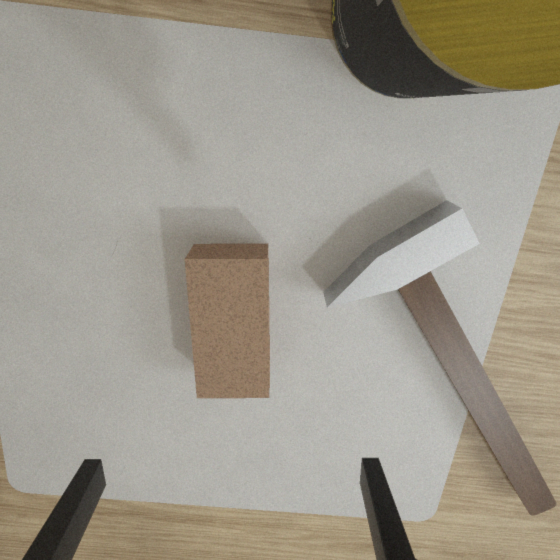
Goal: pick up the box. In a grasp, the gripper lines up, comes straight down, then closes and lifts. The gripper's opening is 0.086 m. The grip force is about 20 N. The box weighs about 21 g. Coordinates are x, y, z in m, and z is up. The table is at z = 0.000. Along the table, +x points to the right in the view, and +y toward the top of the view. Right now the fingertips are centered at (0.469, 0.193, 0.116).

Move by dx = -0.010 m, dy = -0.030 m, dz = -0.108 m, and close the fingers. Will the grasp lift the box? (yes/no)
yes
